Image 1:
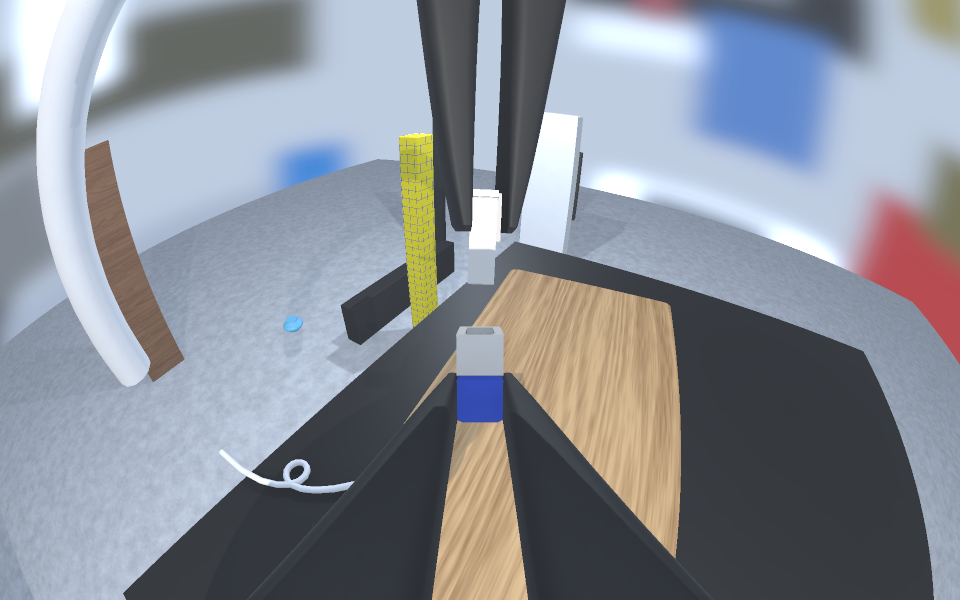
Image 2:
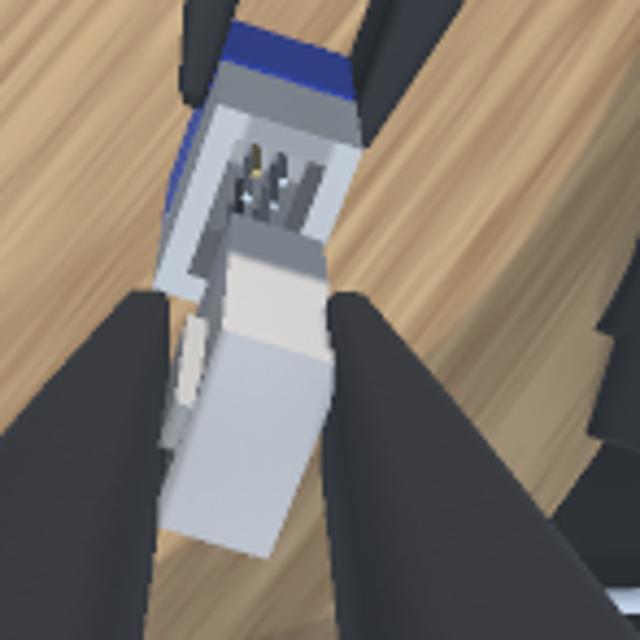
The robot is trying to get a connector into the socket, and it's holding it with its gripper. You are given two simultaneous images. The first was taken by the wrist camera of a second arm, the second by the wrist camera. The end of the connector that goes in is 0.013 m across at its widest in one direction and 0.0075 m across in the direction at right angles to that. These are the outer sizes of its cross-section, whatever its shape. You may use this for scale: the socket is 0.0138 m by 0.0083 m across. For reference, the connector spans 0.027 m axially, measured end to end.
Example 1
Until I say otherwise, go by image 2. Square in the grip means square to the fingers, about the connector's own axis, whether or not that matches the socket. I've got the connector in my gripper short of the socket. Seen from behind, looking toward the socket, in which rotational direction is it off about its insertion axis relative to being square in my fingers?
Clockwise
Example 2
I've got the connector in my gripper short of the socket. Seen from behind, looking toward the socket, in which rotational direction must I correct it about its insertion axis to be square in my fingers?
Counter-clockwise
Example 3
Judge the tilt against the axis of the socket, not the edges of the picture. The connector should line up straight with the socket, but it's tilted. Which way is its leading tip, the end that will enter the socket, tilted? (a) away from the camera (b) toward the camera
a
